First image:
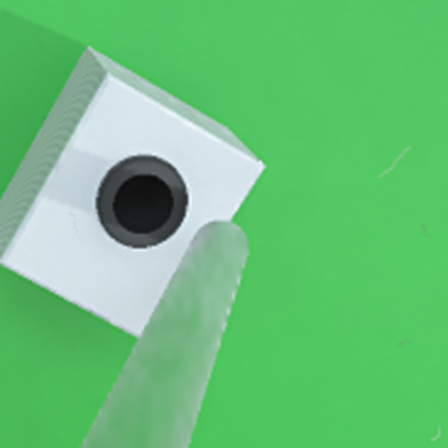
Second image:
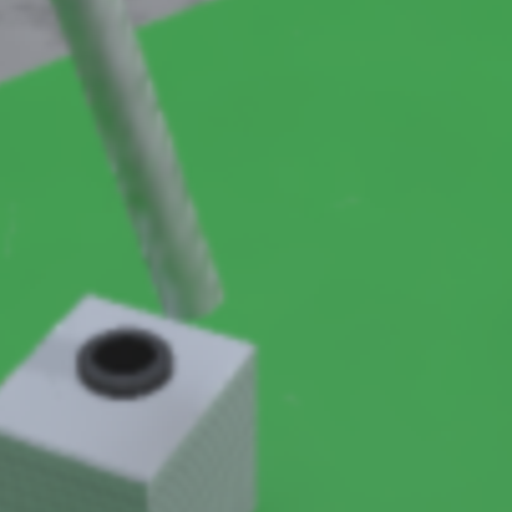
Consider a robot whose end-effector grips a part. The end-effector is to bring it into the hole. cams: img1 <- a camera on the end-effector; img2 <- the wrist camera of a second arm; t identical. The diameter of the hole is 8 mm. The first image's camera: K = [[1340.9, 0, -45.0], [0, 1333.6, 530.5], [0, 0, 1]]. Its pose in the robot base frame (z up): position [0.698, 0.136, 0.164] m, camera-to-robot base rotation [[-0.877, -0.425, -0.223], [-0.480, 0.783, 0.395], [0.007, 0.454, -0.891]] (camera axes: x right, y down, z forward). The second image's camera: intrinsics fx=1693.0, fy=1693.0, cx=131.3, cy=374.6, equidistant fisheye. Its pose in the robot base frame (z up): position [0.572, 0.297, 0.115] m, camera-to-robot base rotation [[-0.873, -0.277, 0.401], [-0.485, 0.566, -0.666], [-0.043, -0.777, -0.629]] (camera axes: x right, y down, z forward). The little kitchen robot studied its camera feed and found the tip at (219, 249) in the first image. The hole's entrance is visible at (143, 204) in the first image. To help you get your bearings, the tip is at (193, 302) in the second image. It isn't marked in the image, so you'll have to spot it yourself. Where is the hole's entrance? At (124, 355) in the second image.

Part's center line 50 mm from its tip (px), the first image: (176, 350)
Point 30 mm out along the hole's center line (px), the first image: (178, 267)
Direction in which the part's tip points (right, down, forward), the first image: [0.25, -0.38, 0.89]
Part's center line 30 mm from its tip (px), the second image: (113, 76)
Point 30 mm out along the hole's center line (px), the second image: (112, 142)
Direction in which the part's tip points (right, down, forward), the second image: [0.30, 0.78, 0.54]
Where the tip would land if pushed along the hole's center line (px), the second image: (195, 370)
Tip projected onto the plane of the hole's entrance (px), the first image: (205, 228)
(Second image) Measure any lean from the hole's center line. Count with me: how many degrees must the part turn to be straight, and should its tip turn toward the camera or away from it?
4 degrees, away from the camera.
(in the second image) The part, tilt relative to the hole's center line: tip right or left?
Right
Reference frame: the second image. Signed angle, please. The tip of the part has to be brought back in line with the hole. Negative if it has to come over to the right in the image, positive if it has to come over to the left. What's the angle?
15°
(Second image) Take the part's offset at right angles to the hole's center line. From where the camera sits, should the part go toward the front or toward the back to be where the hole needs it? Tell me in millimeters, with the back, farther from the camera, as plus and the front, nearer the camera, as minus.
+3.4 mm
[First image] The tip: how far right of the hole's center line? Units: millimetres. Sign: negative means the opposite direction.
8.5
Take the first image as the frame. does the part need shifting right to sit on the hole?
no
